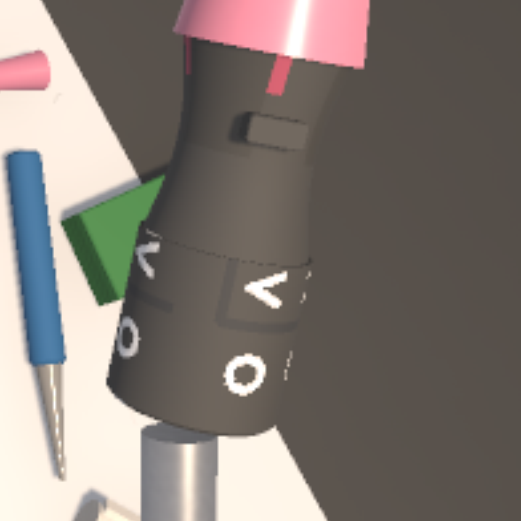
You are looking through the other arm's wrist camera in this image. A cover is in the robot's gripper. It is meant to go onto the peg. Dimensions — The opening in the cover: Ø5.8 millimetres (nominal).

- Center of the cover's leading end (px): (188, 404)
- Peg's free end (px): (179, 432)
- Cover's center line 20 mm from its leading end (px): (253, 111)
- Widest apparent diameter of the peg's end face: 76 px
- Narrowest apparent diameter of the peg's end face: 21 px
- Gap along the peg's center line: 3.2 mm
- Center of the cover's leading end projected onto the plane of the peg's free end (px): (188, 451)

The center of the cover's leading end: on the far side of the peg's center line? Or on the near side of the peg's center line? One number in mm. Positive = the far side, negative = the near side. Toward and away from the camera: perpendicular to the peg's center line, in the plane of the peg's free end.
-4.4

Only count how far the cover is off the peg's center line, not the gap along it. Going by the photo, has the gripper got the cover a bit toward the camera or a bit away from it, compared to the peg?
A bit toward the camera, 4.4 mm.

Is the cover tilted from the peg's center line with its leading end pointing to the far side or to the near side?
Far side

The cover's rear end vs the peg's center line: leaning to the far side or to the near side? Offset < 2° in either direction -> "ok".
Near side

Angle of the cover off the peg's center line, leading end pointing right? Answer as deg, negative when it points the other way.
-11

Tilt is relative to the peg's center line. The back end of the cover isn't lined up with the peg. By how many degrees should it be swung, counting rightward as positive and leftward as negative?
-11°

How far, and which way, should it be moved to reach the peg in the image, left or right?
0.6 mm left
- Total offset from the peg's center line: 4.5 mm
